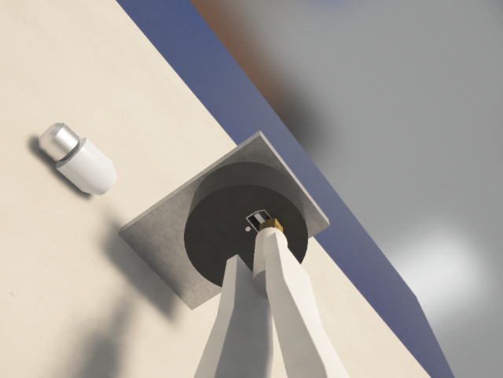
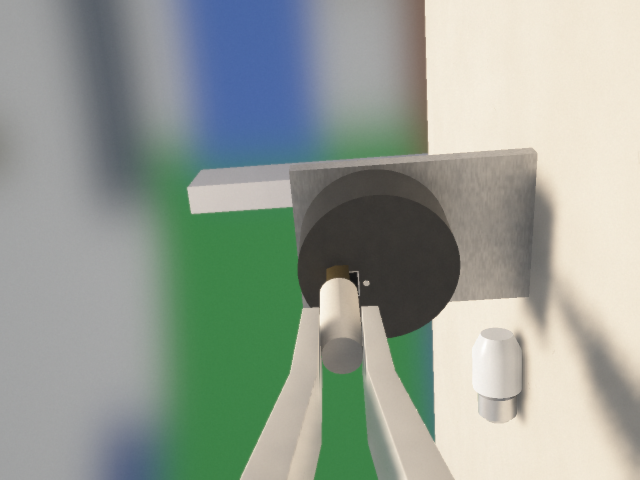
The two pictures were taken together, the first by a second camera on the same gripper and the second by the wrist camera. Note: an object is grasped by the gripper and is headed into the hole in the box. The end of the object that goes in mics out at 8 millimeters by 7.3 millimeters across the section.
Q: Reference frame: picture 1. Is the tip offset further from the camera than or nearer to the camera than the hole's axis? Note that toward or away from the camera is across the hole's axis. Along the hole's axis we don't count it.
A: Further
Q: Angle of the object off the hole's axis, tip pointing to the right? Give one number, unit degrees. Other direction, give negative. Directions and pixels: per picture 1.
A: +2
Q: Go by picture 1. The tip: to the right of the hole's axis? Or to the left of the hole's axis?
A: Right
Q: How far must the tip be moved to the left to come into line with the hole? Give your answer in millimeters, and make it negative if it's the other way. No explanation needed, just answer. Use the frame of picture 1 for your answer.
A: +5
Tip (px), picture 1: [271, 227]
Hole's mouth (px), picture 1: [260, 220]
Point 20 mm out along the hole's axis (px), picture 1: [260, 245]
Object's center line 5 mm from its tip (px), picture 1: [271, 232]
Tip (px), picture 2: [337, 275]
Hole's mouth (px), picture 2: [346, 284]
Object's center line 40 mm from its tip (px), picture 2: [341, 349]
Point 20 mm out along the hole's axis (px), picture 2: [347, 315]
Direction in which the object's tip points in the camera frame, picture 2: [0.00, -0.46, 0.89]
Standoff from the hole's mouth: 2 mm
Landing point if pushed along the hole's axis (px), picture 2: [337, 272]
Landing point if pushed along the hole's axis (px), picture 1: [271, 224]
